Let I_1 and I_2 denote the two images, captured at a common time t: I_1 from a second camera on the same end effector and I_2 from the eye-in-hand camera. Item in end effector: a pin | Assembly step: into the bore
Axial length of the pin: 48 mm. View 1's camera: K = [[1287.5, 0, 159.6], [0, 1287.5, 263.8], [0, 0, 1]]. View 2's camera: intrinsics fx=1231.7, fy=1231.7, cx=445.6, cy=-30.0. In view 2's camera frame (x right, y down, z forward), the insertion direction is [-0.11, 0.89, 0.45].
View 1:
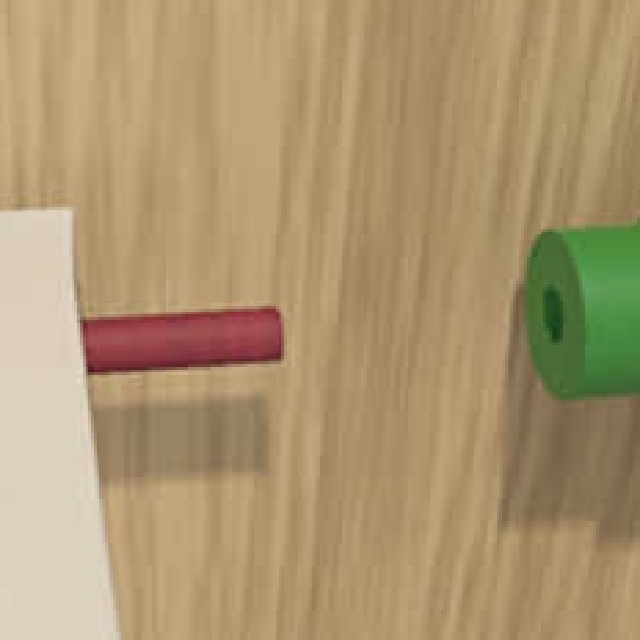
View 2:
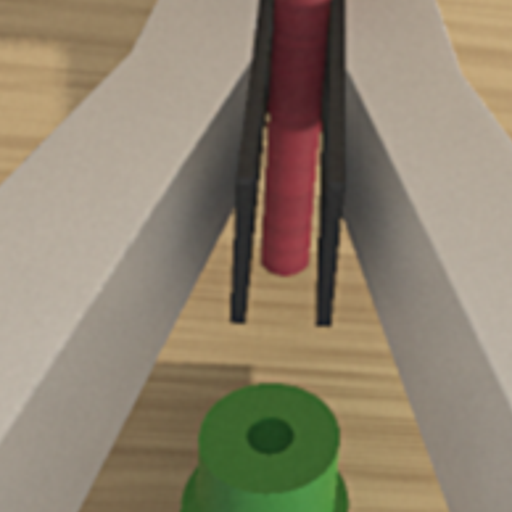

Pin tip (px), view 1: x=280, y=334
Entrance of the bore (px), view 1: x=552, y=315
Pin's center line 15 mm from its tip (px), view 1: x=130, y=344
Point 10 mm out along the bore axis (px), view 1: x=455, y=321
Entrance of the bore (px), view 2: x=270, y=435
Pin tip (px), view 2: x=284, y=262
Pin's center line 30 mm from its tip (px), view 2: x=300, y=33
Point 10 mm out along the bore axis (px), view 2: x=274, y=375
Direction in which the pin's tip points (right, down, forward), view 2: [-0.11, 0.89, 0.45]
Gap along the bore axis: 2.79 cm
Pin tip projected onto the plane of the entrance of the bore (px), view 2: x=272, y=439
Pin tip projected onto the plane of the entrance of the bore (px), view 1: x=555, y=315

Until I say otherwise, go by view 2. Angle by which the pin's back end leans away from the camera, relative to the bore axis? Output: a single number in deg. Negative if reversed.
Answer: 0
